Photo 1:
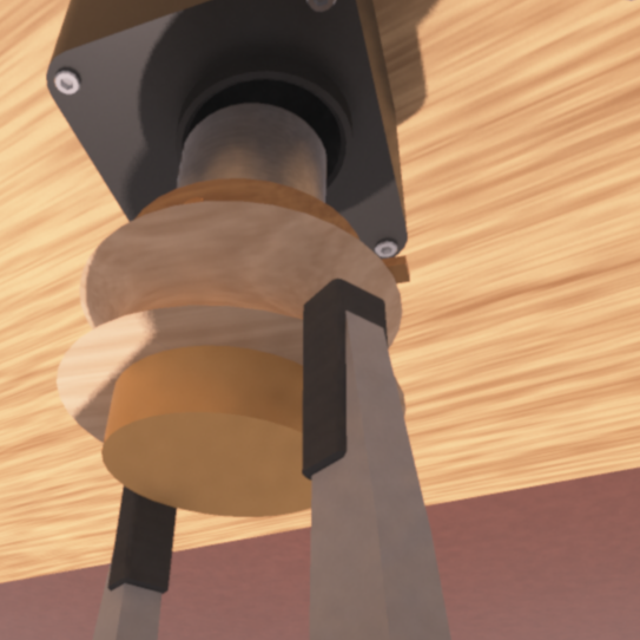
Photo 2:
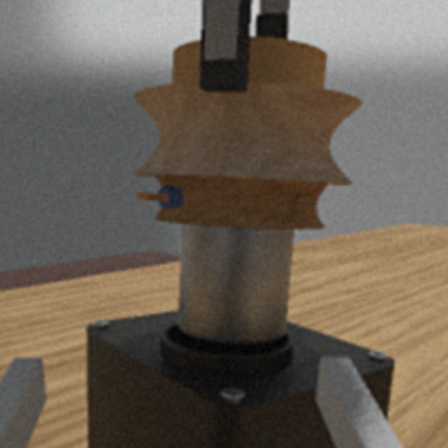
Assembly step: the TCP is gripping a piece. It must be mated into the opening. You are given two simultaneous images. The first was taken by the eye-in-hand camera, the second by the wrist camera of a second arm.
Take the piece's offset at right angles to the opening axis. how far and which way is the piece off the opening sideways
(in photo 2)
1.1 mm right

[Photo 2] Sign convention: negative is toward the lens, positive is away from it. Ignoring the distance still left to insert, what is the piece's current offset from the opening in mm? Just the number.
2.3

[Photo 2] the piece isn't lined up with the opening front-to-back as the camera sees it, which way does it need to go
forward, toward the camera

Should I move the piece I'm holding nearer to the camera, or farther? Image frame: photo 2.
I should move it nearer.

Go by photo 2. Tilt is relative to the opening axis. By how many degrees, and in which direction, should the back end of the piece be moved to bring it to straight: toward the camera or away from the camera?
3°, toward the camera
